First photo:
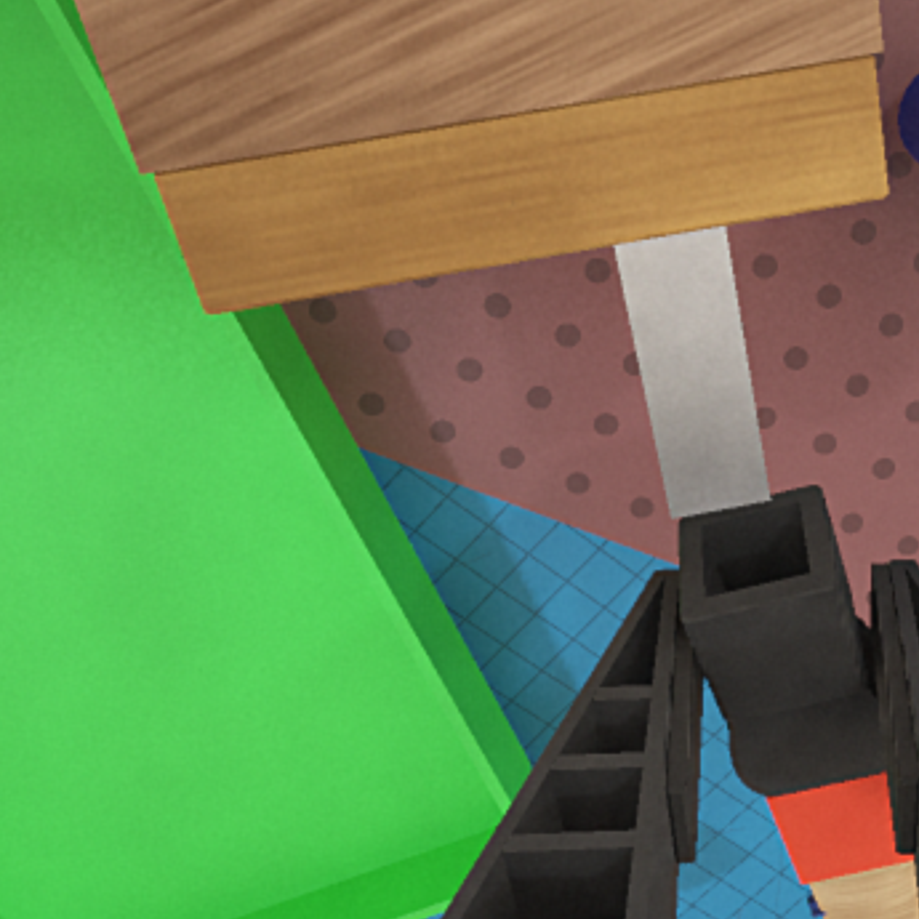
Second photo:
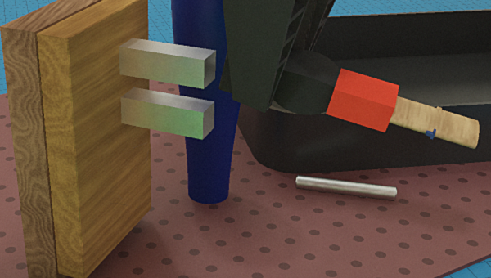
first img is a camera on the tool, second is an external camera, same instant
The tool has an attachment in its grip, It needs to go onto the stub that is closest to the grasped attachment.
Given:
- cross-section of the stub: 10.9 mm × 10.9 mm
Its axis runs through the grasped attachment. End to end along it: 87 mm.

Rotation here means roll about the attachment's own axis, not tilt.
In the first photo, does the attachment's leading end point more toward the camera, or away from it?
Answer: toward
